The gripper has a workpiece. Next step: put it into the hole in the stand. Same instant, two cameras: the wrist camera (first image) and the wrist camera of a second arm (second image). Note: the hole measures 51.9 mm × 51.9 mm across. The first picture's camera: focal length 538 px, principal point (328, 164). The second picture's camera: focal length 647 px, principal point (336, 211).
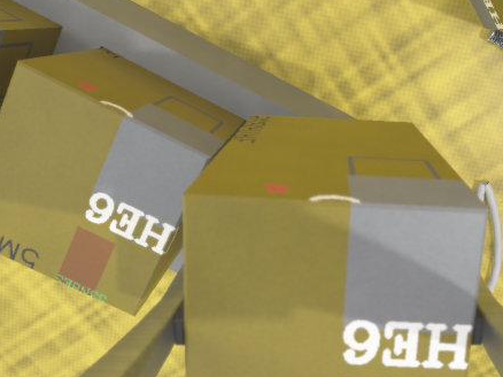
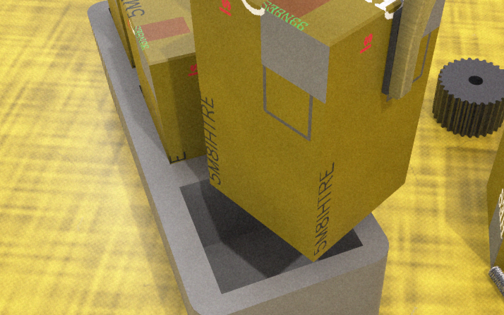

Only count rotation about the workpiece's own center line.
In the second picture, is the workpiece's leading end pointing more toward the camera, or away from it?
away
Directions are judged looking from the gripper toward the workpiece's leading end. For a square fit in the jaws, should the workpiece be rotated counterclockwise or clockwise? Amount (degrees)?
counterclockwise, 3 degrees
